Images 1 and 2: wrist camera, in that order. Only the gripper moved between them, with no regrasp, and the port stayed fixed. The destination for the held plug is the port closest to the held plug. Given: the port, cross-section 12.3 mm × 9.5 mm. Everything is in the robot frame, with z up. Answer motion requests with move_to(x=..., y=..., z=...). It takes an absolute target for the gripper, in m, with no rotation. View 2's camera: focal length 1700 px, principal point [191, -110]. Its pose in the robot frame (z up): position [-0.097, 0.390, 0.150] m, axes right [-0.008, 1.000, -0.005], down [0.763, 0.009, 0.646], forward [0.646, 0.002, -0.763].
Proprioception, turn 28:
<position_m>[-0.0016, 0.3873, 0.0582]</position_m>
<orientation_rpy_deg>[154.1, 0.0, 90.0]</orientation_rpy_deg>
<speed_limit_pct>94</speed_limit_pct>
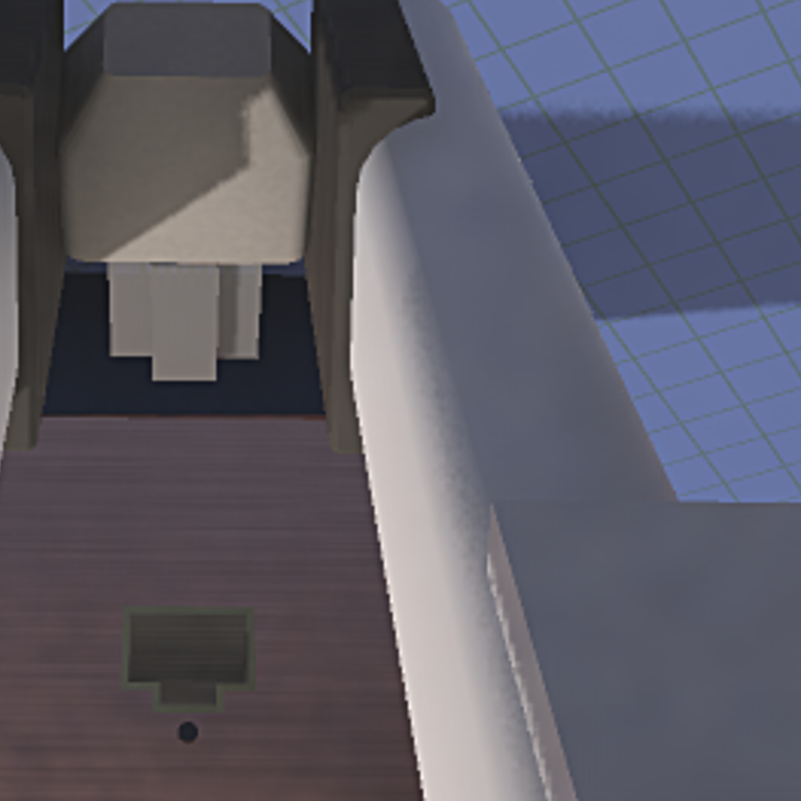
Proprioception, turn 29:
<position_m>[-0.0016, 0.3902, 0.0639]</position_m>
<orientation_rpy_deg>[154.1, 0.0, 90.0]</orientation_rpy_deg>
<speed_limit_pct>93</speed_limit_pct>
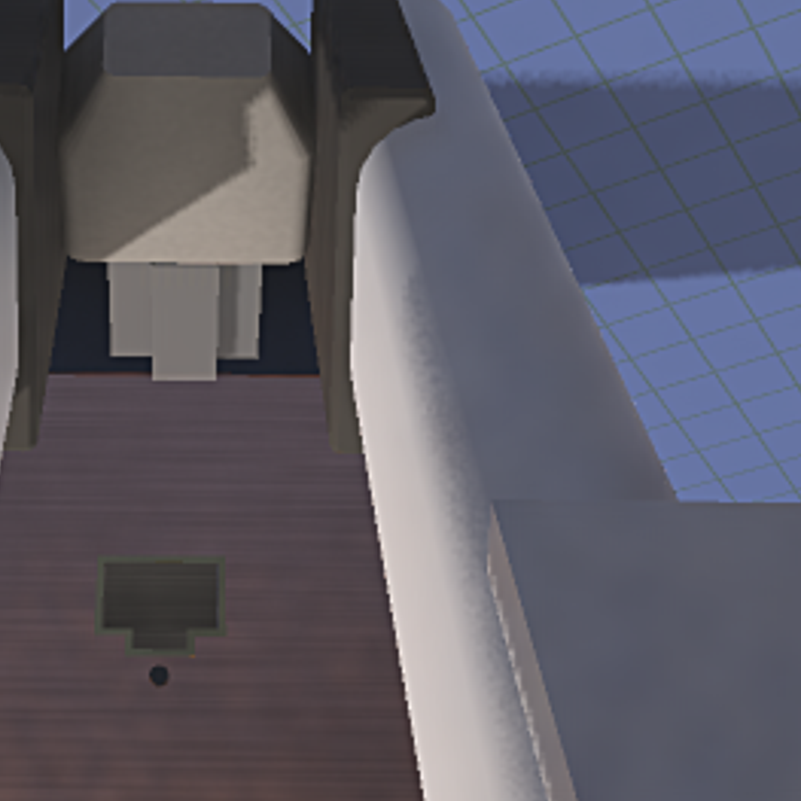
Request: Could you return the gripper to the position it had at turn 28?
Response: move_to(x=-0.0016, y=0.3873, z=0.0582)
